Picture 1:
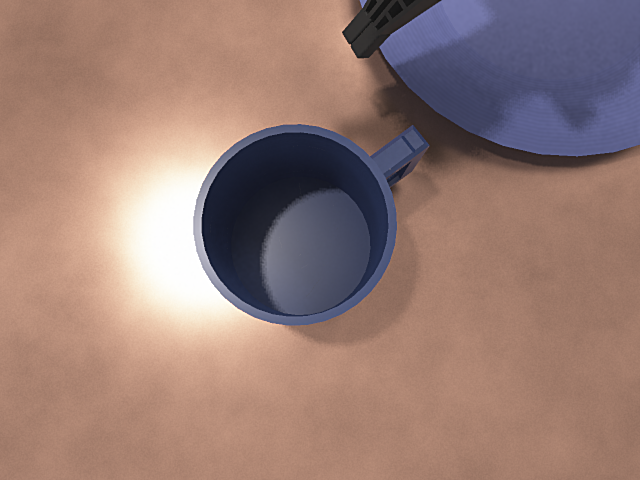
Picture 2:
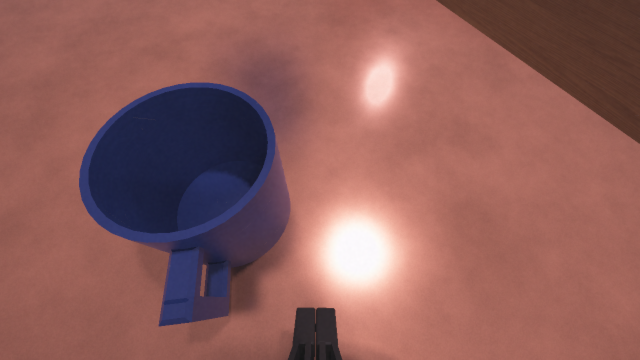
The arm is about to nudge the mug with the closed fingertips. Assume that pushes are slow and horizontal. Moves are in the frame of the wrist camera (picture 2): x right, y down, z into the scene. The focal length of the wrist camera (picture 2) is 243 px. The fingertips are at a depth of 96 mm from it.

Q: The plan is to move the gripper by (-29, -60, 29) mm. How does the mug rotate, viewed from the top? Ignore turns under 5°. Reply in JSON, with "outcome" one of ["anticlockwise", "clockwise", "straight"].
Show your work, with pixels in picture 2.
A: The push goes from (315, 316) to (260, 167).
In picture 2, it goes mostly up.
The center of mass is at (217, 199). Projected to the push's height, it's at (197, 178).
The push's line passes right of the center of mass.
Pushing up, right of the center of mass, turns it counterclockwise.
Answer: {"outcome": "anticlockwise"}
